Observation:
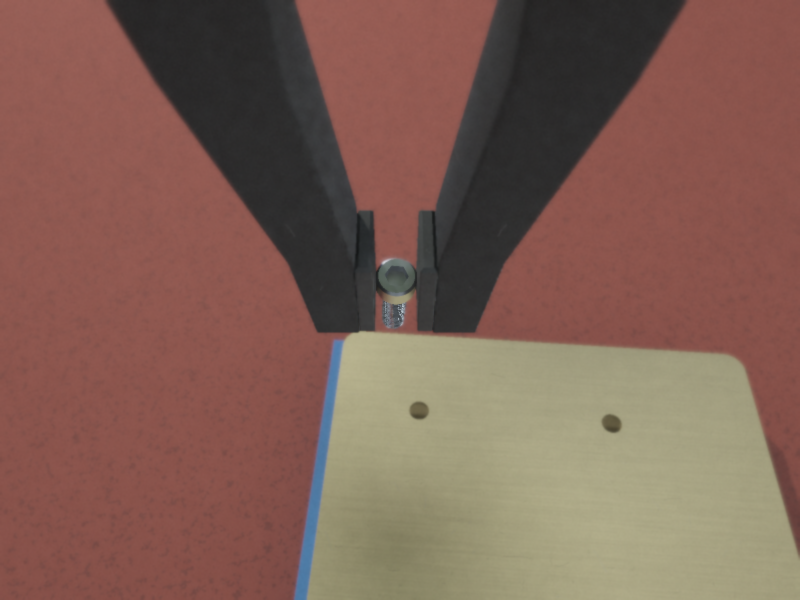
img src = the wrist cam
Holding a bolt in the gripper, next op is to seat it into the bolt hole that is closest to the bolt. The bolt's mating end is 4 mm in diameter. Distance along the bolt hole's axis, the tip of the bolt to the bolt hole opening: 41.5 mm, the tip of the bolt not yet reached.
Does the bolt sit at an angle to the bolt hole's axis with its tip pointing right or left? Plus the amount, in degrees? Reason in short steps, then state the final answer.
Tip at (392, 318)
10 mm back along its center line: (394, 298)
If it were straight, that would be at (392, 284)
The difference has a component of 2.7 px right
At about 6.17 px/mm, that's 2.7 / 6.17 = 0.4 mm
Its tail end leans asin(0.4 / 10) = 2° that way, so its tip points left
Answer: 2 deg left
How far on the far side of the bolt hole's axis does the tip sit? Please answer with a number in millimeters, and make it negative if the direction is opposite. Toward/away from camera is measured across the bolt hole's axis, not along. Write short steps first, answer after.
Tip at (392, 318), bolt hole at (419, 410)
Gap along the axis ≈ 41.5 mm
Pushed straight in, it lands at (393, 417)
Its miss has a component of 7.5 px toward the camera
Scale that way ≈ 3.97 px/mm
Offset = 7.5 / 3.97 = 1.9 mm
Answer: -1.9
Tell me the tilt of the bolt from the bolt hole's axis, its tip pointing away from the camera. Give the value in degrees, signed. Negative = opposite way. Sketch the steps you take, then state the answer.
If it were straight, the bolt would be seen about 33° from end-on
It's seen about 19° from end-on
Its tail end leans 33 - 19 = 14° toward the camera, so its tip points away from the camera
Answer: 14
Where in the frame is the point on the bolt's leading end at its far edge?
(393, 308)
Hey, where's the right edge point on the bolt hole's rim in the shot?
(429, 410)
